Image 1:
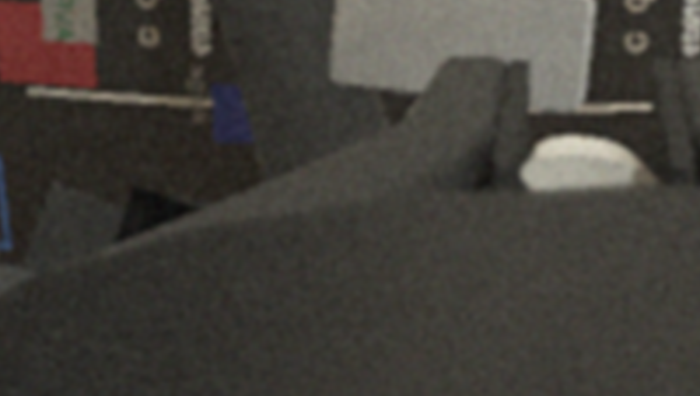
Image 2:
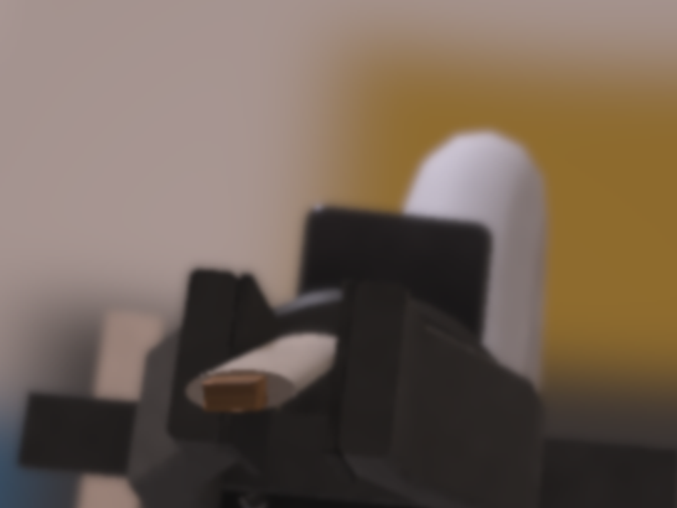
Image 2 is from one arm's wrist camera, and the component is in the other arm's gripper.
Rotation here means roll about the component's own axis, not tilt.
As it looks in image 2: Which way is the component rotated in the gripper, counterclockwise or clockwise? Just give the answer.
counterclockwise
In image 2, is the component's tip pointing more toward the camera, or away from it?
toward
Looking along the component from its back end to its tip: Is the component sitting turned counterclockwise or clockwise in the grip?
clockwise
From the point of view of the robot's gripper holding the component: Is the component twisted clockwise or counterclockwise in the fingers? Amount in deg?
clockwise, 7°
